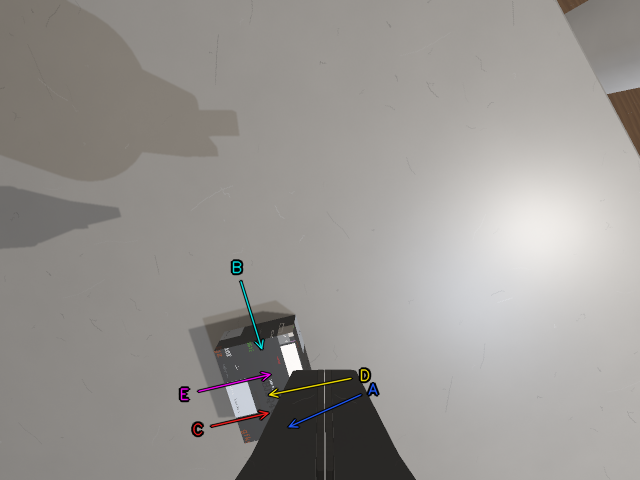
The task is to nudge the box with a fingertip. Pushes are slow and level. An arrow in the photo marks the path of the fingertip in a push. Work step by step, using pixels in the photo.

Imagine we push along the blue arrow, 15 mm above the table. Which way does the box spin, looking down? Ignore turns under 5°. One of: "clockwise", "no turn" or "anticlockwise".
Center of mass: (270, 377)
Path: (360, 394) to (289, 426)
Looking along the push, its line passes 35 mm left of the center of mass.
Pushing on the left turns it clockwise.
Answer: clockwise
